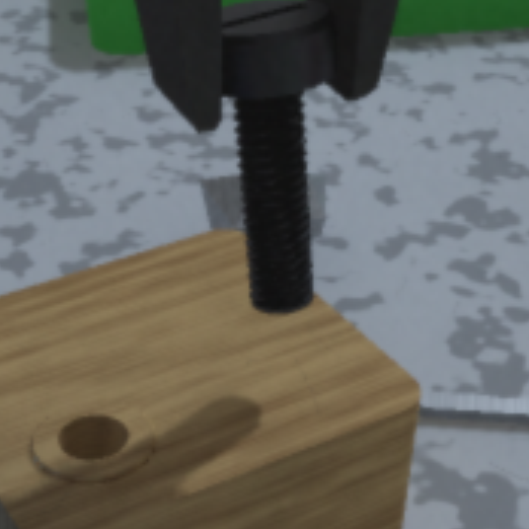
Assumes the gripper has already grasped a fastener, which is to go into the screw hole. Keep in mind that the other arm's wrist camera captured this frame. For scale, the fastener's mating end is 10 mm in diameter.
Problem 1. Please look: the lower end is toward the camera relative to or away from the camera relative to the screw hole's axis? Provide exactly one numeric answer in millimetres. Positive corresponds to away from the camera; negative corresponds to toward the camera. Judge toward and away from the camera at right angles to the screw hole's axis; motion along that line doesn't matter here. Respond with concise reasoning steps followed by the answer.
Lower end at (282,300), screw hole at (93,437)
Gap along the axis ≈ 12.1 mm
Pushed straight in, it lands at (280,368)
Its miss has a component of 60.6 px away from the camera
Scale that way ≈ 3.94 px/mm
Offset = 60.6 / 3.94 = 15.4 mm
So: 15.4

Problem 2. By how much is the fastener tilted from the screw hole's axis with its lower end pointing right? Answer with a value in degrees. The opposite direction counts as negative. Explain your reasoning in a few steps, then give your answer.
Lower end at (282,300)
30 mm back along its center line: (267,91)
If it were straight, that would be at (287,100)
The difference has a component of 17.1 px left
At about 7.49 px/mm, that's 17.1 / 7.49 = 2.3 mm
Its top leans asin(2.3 / 30) = 4° that way, so its lower end points right
So: 4

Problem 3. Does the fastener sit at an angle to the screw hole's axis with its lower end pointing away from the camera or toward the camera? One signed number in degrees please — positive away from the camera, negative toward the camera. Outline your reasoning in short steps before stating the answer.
Lower end at (282,300)
30 mm back along its center line: (267,91)
If it were straight, that would be at (287,100)
The difference has a component of 12.1 px away from the camera
At about 3.31 px/mm, that's 12.1 / 3.31 = 3.7 mm
Its top leans asin(3.7 / 30) = 7° that way, so its lower end points toward the camera
So: -7

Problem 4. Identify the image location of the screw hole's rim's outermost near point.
(92,460)

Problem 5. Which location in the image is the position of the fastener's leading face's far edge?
(279,287)

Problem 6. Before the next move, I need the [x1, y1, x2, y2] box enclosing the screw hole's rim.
[57, 415, 128, 459]

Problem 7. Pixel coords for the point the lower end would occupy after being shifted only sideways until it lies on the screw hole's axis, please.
(84,369)
